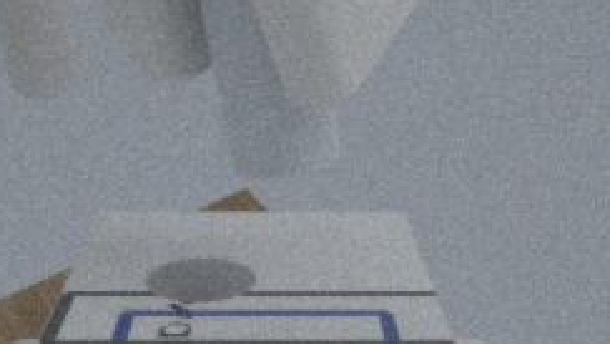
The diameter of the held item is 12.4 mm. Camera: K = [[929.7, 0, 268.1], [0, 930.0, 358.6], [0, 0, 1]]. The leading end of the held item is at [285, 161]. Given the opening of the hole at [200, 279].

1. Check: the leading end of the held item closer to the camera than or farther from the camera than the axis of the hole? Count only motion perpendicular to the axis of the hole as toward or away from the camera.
farther
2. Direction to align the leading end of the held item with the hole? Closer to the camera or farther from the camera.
closer
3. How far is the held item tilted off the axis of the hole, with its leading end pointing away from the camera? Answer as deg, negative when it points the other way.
-1
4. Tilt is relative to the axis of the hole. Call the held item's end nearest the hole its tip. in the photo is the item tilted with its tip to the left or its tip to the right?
right
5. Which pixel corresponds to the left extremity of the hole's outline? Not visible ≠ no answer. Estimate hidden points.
[145, 279]
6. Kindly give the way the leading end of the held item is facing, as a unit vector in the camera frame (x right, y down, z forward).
[0.16, 0.88, 0.46]
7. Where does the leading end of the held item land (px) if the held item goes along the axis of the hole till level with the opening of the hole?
[284, 261]
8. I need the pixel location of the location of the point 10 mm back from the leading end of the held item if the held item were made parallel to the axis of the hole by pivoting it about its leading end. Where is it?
[286, 70]
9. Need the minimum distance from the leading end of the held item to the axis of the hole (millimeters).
11.1 mm
